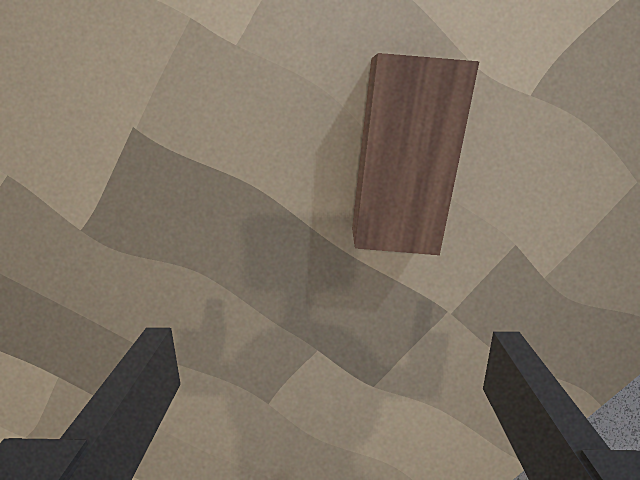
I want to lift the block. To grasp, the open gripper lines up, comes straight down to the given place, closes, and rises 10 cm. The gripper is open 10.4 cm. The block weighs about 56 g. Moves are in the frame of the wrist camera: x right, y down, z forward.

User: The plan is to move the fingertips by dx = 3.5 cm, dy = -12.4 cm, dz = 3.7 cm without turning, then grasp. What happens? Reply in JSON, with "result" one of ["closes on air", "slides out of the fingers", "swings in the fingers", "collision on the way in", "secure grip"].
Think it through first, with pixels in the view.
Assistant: Open fingertips: (289, 43) and (533, 41)
Their height above the table: 1.0 cm
Way in: clear.
The fingers overlap it by 1.8 cm from their tips.
Width at the pads: 3.9 cm
Once gripped, the pads press on it head-on.
Weight: about 56 g
Center of mass: (405, 157), 4.1 cm horizontally from the middle of where it's gripped
The pads can hold that.
Answer: {"result": "secure grip"}
